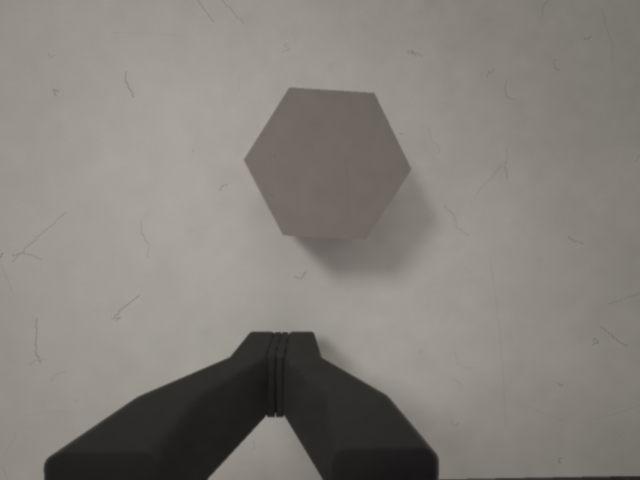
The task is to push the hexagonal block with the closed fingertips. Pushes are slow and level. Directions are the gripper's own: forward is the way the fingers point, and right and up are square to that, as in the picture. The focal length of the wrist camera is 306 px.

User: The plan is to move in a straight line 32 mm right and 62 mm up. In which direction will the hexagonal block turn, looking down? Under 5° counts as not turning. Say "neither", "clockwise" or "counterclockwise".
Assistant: counterclockwise
